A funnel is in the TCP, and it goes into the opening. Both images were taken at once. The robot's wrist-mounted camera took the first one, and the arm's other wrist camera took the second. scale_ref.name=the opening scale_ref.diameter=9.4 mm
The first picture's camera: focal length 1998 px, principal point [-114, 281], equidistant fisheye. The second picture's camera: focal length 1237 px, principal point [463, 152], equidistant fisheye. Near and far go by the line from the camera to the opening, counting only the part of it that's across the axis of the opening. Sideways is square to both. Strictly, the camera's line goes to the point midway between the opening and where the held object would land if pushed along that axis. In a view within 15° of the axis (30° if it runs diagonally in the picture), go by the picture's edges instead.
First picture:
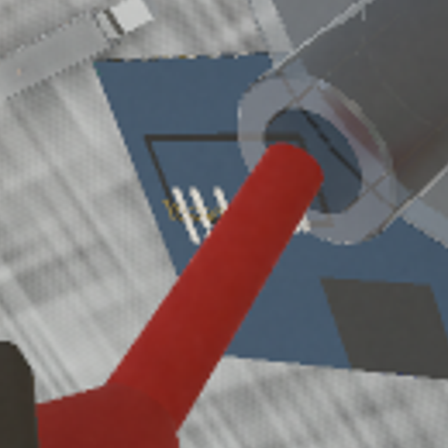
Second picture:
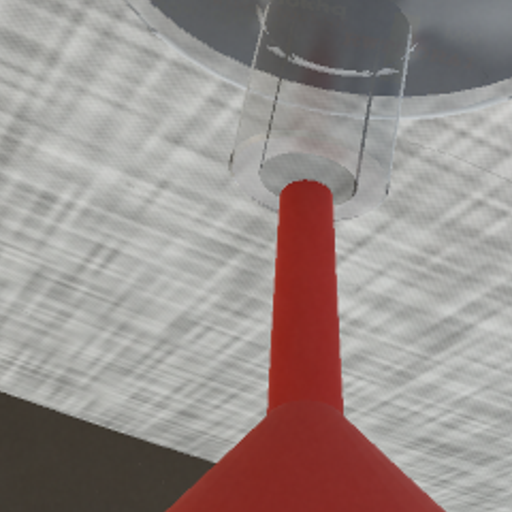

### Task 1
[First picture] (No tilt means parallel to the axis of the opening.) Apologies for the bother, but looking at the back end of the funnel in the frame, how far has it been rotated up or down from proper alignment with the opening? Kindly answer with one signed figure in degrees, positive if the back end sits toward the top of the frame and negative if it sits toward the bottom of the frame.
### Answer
-15°
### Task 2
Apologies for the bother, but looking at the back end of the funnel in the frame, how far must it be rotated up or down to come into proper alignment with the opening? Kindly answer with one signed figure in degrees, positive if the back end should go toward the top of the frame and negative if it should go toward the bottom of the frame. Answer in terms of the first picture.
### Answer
+15°
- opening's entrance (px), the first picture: [312, 161]
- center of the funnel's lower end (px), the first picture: [294, 166]
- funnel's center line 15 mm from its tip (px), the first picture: [204, 309]
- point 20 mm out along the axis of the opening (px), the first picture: [151, 296]
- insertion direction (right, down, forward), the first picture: [0.70, -0.52, 0.49]
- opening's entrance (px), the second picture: [308, 180]
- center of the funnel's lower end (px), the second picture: [306, 198]
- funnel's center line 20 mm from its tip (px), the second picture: [305, 371]
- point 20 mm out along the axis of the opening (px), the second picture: [272, 375]
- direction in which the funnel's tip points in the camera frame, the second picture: [-0.08, -0.69, 0.72]
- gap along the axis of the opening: 2 mm
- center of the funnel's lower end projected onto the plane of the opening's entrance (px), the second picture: [308, 184]
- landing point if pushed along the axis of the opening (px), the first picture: [305, 157]
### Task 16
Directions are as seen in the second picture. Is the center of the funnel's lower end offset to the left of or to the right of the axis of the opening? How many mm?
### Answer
0 mm
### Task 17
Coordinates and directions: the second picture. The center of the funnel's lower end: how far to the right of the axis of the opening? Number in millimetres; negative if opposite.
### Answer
0
